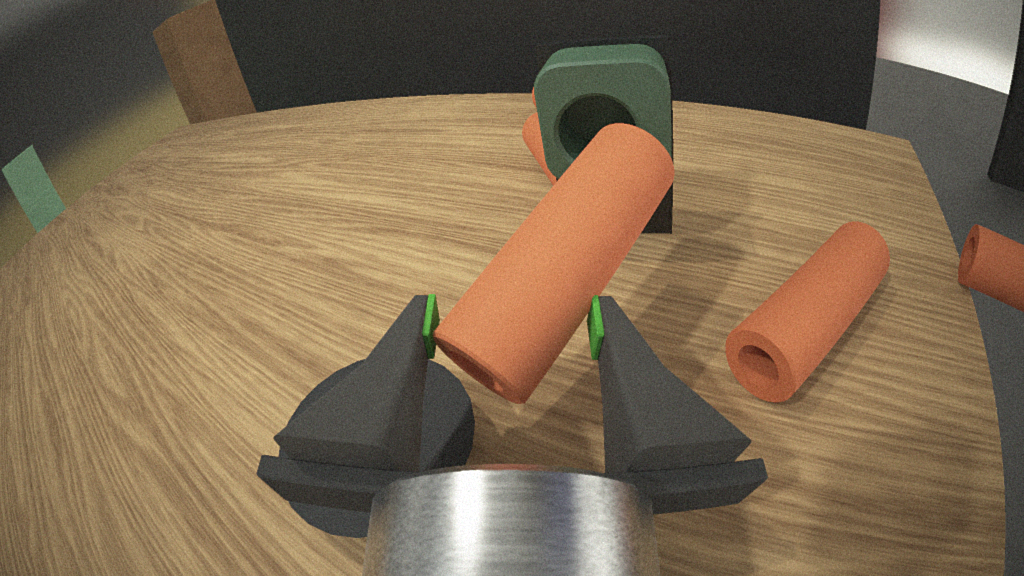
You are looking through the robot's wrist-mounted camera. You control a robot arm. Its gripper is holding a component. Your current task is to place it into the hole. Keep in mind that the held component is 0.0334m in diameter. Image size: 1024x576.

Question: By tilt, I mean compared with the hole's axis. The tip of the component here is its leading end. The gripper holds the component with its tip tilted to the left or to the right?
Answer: The tip is tilted to the right.

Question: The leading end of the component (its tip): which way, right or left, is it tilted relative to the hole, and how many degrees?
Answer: Right, 23.4°

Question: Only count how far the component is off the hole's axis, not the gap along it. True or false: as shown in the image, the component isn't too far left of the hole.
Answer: True

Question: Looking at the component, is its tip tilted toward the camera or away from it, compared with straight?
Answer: toward

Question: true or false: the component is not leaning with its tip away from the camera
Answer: true

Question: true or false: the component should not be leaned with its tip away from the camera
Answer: false

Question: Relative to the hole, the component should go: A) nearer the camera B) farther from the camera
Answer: B
